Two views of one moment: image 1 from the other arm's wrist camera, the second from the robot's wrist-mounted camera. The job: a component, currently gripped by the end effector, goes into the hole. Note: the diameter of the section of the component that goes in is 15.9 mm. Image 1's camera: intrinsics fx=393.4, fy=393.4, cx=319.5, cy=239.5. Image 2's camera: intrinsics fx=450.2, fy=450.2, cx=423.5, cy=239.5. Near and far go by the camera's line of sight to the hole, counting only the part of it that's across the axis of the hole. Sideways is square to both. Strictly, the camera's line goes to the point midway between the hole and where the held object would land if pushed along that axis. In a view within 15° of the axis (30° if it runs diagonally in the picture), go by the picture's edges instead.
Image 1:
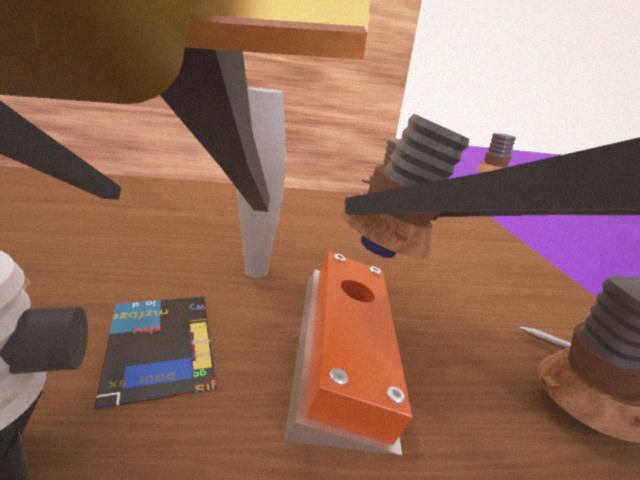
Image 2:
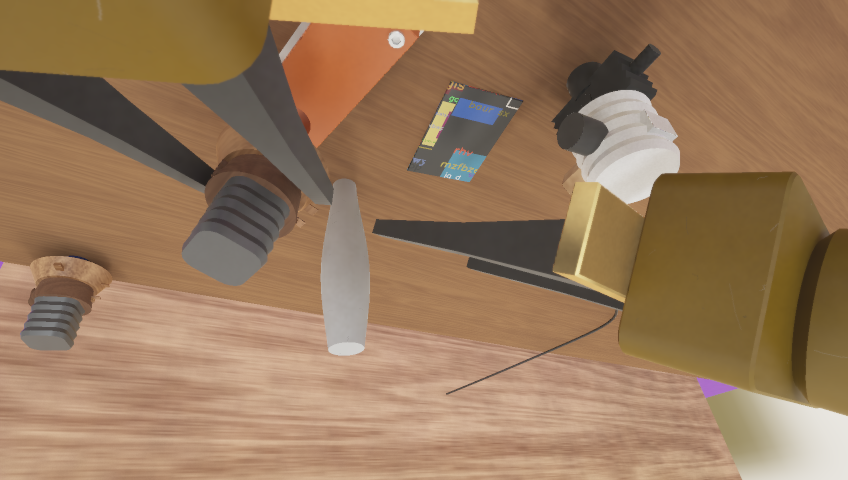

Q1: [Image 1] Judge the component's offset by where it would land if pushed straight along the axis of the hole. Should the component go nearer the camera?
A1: No
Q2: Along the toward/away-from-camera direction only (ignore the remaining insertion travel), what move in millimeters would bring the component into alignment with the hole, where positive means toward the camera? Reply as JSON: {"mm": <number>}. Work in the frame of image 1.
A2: {"mm": -3.6}
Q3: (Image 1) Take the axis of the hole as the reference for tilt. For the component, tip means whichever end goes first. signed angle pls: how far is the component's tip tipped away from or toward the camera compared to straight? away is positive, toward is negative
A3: -2°
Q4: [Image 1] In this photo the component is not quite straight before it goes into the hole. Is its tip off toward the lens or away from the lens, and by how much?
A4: Toward the lens, 2°
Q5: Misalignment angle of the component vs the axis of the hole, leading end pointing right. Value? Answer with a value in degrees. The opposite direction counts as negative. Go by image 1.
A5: -1
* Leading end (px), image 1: [377, 248]
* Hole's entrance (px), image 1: [357, 290]
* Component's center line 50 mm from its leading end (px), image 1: [436, 134]
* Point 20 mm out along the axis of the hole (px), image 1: [375, 253]
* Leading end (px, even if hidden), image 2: [281, 154]
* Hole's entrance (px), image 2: [290, 122]
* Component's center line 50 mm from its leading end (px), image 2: [226, 251]
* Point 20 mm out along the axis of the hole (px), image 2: [276, 150]
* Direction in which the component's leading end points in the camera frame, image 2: [0.12, -0.72, 0.69]
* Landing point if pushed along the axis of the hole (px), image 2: [298, 119]
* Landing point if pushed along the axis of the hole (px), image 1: [354, 293]
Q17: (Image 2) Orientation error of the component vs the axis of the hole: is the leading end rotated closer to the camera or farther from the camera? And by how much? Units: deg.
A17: Closer, 1°
